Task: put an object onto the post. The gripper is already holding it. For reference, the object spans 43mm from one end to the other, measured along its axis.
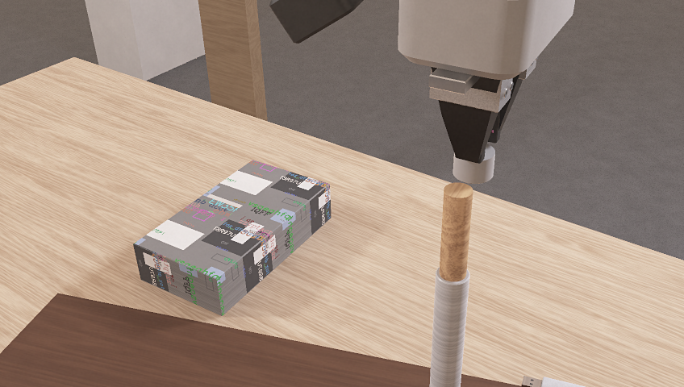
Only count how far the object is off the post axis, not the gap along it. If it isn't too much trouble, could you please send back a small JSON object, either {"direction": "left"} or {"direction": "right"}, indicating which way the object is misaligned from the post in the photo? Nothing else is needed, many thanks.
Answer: {"direction": "right"}
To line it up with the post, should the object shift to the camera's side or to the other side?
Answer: the camera's side
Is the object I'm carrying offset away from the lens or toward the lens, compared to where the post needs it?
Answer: It's offset away from the lens.
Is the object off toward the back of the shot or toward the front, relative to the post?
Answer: Toward the back
